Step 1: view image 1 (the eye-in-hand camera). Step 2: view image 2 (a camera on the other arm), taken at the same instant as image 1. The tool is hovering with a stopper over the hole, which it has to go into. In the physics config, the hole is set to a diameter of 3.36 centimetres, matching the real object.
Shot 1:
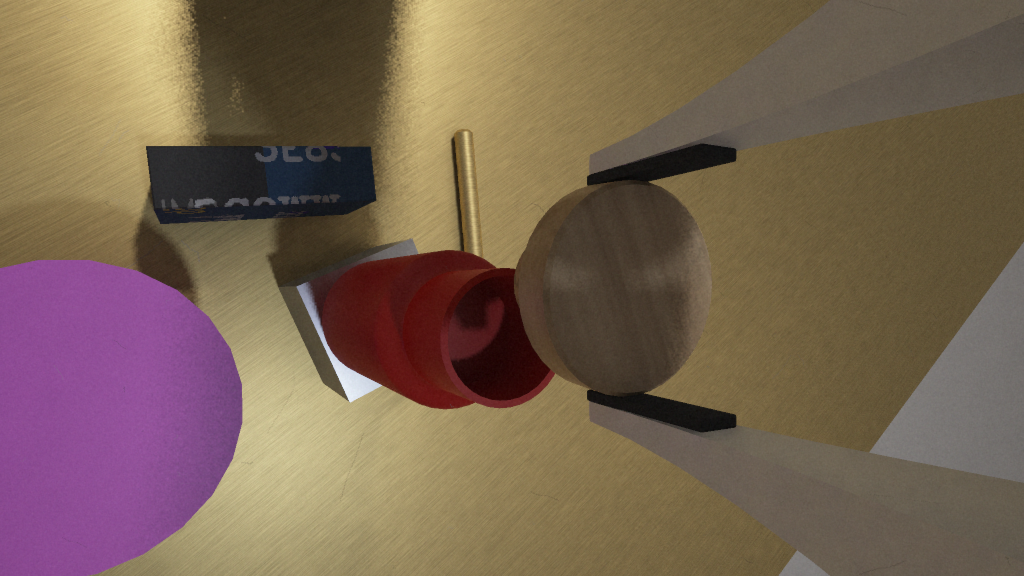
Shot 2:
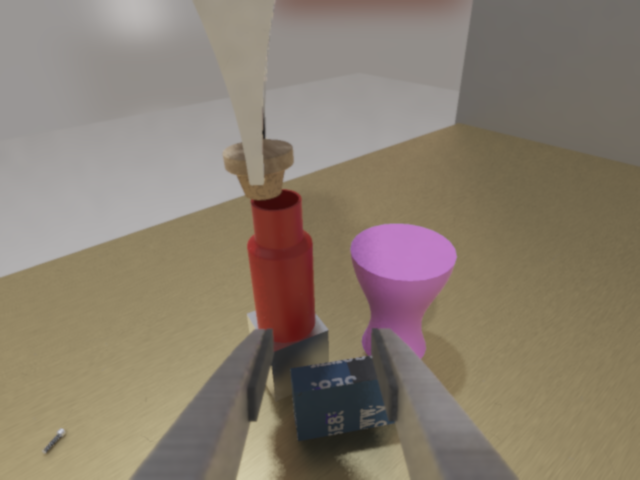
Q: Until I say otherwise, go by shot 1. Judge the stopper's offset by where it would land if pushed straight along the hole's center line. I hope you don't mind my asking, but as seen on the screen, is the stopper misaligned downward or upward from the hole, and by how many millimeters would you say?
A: Upward, 15 mm

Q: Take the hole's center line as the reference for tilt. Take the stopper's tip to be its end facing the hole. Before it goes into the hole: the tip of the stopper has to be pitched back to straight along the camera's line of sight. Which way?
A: Away from the lens

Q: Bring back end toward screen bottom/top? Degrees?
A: Toward screen top, 3°

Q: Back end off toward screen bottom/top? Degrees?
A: Toward screen bottom, 3°

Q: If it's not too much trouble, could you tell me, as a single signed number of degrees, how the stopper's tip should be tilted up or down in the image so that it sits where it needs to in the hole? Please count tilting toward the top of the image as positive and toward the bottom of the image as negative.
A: -3°

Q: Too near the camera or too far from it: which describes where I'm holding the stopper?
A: Too far from it.

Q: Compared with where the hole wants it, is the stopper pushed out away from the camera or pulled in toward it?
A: Pushed out

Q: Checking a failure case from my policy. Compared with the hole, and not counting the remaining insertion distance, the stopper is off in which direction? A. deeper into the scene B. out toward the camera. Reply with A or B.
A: A
